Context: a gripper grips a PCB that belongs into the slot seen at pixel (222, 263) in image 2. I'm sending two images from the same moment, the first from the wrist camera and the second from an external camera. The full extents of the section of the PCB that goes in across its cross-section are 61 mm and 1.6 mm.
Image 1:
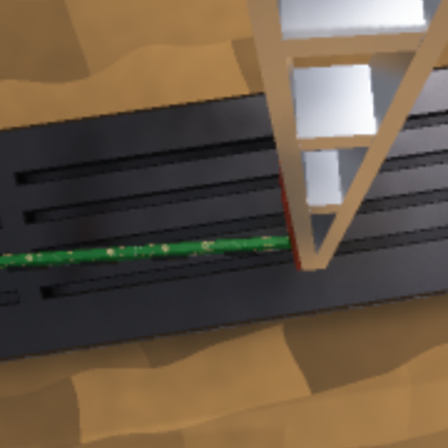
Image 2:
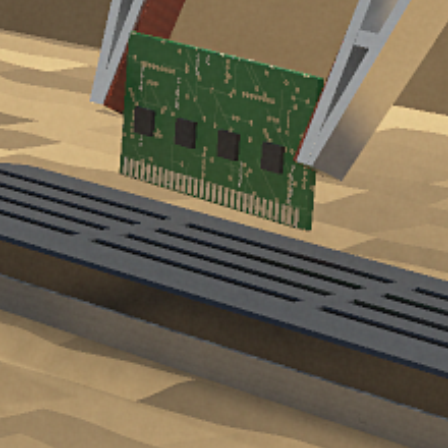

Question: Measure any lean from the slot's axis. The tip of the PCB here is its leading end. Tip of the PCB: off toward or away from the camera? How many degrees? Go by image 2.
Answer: Toward, 2°

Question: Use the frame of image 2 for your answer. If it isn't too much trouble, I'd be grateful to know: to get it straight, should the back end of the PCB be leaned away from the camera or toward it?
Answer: Toward

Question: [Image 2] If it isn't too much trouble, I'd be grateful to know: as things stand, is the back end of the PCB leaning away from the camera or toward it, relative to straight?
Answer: Away

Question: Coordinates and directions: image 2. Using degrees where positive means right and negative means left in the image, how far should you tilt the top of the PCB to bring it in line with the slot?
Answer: -2°

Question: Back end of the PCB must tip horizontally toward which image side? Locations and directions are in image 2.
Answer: Left

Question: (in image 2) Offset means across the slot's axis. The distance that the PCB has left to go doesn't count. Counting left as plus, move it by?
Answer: -2.8 mm

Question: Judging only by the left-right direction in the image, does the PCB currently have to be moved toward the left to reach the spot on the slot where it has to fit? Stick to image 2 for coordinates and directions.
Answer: No

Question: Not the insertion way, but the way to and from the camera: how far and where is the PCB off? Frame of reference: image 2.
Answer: 2.6 mm too close to the camera
